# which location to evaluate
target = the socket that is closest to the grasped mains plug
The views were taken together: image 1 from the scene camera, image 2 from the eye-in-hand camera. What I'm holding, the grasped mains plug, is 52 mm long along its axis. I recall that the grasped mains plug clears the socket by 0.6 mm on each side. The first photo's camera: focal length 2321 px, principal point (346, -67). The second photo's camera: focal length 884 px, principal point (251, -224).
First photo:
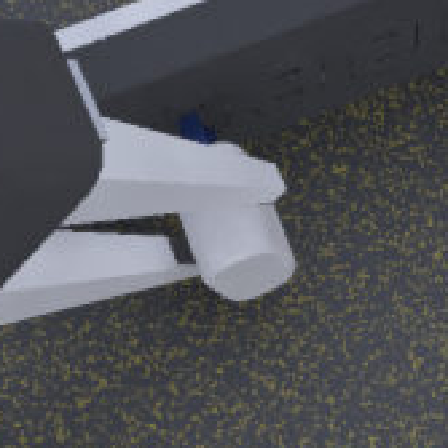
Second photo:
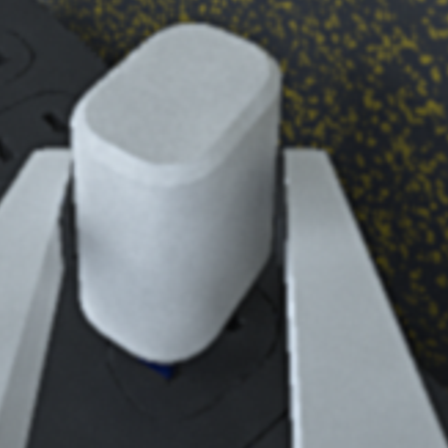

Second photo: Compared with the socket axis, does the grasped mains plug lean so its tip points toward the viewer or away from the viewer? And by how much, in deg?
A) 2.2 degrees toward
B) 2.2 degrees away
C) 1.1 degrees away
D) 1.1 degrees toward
B
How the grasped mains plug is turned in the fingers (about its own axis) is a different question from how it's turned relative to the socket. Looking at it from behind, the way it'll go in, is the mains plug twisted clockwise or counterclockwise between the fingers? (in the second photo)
clockwise
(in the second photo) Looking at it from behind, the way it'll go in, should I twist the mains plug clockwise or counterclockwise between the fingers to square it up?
counterclockwise
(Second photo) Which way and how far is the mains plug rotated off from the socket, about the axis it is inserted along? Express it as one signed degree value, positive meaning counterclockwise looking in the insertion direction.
+19.3°
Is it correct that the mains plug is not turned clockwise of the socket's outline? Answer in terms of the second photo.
Yes
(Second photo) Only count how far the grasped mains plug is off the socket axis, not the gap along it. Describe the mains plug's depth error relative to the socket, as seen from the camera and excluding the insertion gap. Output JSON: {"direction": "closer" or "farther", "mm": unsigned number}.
{"direction": "closer", "mm": 1.3}
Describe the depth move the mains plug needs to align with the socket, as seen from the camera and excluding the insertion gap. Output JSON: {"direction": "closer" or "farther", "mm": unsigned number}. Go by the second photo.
{"direction": "farther", "mm": 1.3}
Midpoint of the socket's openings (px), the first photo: (191, 122)
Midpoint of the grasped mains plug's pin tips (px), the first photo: (194, 123)
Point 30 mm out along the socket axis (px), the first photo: (230, 205)
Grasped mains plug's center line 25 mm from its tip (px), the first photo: (221, 195)
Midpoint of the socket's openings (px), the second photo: (194, 335)
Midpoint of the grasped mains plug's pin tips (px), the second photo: (179, 335)
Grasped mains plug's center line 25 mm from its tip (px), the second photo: (179, 225)
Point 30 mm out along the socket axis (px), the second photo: (185, 198)
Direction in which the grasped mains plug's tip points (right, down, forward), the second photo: [-0.03, 0.93, 0.38]
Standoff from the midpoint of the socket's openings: 2.2 mm
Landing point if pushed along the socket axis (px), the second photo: (179, 344)
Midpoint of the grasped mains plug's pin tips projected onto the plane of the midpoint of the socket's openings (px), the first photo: (191, 117)
